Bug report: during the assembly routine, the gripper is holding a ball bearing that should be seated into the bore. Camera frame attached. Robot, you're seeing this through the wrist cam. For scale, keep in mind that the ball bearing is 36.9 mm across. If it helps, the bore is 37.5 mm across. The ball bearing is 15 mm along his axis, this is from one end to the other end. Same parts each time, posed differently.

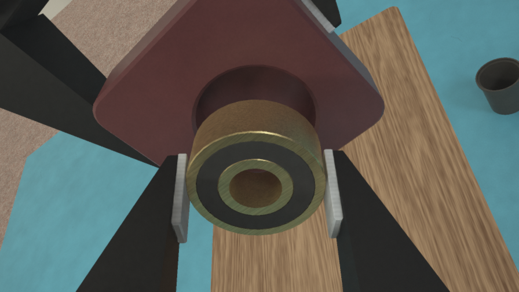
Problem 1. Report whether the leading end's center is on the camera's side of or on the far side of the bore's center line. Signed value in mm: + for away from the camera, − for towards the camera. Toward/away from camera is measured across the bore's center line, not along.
+2.4

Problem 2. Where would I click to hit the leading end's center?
[256, 154]

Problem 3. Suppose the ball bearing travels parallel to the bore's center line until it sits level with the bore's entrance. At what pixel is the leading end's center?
[256, 129]

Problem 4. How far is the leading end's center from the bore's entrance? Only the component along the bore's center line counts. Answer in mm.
12.8 mm

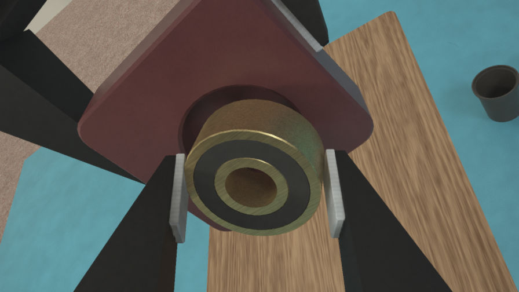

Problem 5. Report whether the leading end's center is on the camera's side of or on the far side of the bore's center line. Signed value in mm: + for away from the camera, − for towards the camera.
-1.2

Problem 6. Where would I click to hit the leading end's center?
[260, 154]

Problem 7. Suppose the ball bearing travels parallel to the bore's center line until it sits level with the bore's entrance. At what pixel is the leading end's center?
[259, 138]

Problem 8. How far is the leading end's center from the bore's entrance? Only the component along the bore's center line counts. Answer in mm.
8.0 mm

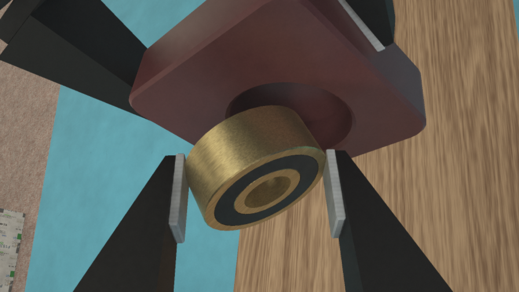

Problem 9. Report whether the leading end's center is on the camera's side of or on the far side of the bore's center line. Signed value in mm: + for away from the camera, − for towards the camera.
-1.8

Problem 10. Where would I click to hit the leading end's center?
[245, 151]

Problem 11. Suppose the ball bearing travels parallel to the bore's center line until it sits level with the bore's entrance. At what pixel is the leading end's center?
[250, 117]

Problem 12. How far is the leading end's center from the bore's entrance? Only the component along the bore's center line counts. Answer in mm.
12.2 mm

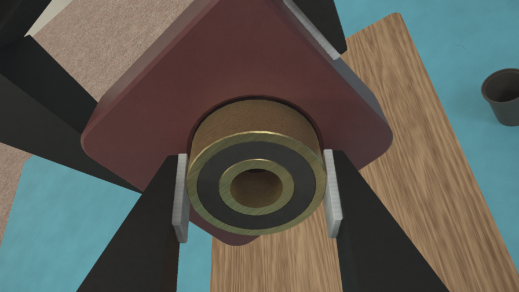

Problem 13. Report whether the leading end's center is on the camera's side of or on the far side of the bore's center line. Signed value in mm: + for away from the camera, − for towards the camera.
0.0

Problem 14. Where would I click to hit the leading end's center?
[255, 154]

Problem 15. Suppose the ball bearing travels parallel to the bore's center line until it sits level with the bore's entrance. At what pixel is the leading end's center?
[255, 154]

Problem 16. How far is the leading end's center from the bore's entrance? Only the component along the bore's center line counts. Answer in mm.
0.2 mm
